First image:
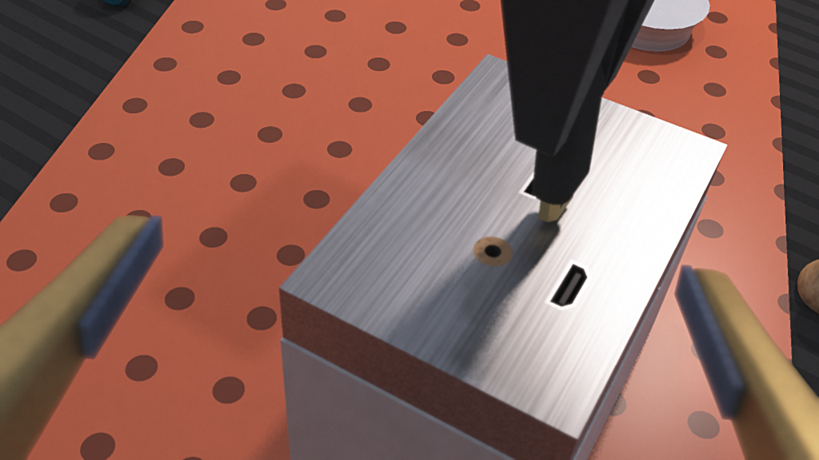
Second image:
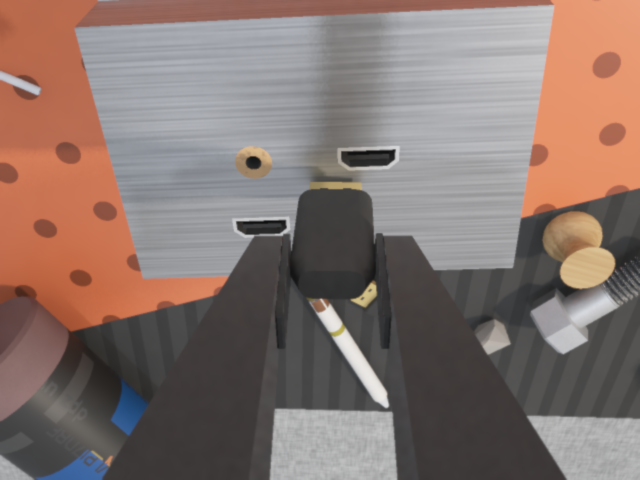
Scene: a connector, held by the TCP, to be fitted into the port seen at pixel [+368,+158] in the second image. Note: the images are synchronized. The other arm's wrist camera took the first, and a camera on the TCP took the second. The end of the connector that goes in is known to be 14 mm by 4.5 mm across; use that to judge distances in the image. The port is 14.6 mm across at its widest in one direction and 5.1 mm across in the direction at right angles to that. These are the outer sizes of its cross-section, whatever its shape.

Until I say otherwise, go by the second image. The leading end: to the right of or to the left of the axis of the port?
Left
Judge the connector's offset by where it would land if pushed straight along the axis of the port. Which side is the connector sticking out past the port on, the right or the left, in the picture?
left
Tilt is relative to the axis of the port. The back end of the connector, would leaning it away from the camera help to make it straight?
Yes
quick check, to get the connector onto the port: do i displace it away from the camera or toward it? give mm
toward the camera, 8 mm
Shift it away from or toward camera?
Toward
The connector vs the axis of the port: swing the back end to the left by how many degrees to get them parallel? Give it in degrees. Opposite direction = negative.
-1
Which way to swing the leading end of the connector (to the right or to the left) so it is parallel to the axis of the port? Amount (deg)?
Left, 1°
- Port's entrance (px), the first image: [542, 179]
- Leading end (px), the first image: [557, 205]
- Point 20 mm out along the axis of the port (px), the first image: [555, 124]
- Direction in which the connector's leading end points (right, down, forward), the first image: [0.02, 0.69, 0.72]
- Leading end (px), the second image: [335, 189]
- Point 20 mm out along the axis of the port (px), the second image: [372, 199]
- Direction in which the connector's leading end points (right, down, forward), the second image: [0.04, -0.53, 0.84]
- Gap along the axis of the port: 2 mm
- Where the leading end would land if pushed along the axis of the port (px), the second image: [335, 185]
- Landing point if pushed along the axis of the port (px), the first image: [556, 211]
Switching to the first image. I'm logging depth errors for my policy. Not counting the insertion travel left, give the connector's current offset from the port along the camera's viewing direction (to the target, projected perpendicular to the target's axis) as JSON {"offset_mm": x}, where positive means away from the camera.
{"offset_mm": -11}
